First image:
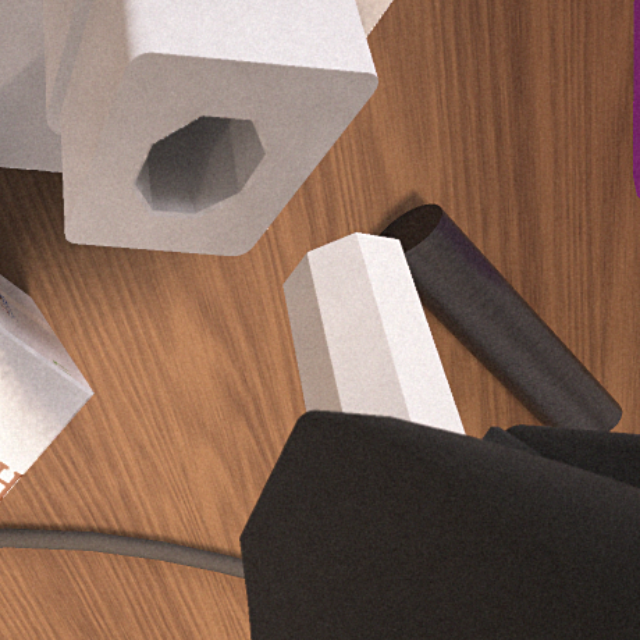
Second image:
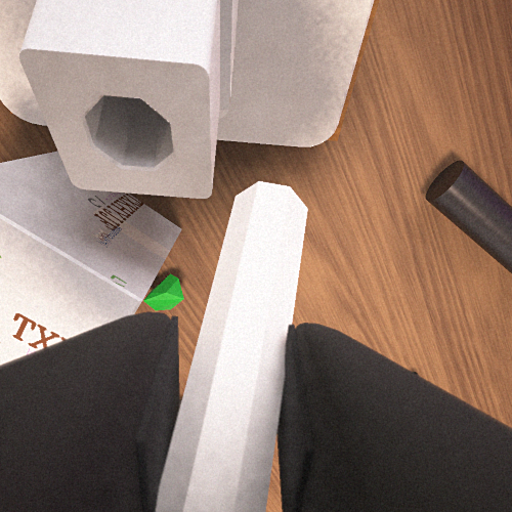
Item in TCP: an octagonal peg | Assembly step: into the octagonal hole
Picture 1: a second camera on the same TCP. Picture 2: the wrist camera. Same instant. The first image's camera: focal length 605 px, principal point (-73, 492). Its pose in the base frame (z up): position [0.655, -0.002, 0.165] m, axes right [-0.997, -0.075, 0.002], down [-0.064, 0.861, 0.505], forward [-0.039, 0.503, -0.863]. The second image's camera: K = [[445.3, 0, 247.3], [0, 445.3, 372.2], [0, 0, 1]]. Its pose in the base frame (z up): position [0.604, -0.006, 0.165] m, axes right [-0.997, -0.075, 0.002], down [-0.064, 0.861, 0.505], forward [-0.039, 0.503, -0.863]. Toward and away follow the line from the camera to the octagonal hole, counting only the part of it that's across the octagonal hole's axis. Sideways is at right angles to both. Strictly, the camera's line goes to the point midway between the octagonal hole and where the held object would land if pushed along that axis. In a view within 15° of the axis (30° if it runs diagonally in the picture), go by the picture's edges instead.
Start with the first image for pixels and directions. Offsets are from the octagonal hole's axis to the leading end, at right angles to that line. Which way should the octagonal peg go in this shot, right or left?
It should go left.
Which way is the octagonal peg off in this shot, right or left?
It's off to the right.
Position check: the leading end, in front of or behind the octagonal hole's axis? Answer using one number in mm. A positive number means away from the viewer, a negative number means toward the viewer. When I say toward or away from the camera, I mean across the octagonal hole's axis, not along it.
22.2
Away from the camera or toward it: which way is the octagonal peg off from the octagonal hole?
away
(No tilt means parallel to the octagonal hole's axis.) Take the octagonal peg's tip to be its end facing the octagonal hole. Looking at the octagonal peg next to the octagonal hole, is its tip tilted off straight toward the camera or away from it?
Its tip is tilted off away from the camera.
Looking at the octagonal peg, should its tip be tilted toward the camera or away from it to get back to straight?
toward
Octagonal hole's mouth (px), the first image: (198, 172)
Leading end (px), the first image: (342, 277)
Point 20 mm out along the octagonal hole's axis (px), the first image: (218, 313)
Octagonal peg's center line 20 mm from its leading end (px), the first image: (373, 394)
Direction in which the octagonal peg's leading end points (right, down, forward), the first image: [0.16, -0.86, 0.49]
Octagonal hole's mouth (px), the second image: (130, 136)
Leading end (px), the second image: (269, 214)
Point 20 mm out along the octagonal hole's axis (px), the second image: (111, 240)
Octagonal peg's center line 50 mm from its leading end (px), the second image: (215, 487)
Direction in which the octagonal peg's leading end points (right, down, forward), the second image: [0.16, -0.86, 0.49]
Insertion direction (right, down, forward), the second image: [0.05, -0.94, 0.34]
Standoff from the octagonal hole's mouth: 5.0 mm
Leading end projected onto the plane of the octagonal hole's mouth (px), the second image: (270, 192)
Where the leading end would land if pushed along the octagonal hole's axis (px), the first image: (335, 247)
